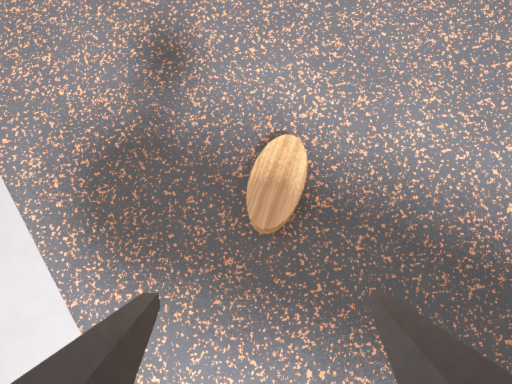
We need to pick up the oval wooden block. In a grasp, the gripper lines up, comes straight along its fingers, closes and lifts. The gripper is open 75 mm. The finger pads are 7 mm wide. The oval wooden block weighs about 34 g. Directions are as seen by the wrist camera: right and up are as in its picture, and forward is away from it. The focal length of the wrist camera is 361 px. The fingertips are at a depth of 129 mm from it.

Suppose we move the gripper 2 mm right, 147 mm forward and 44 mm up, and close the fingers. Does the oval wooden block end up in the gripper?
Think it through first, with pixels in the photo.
Open fingertips: (213, 184) and (311, 184)
Their height above the table: 18 mm
Way in: clear.
The fingers overlap it by 7 mm from their tips.
Width at the pads: 43 mm
Once gripped, the pads press on it about 10° from head-on.
Weight: about 34 g
Center of mass: (276, 184)
The pads can hold that.
Answer: Yes.
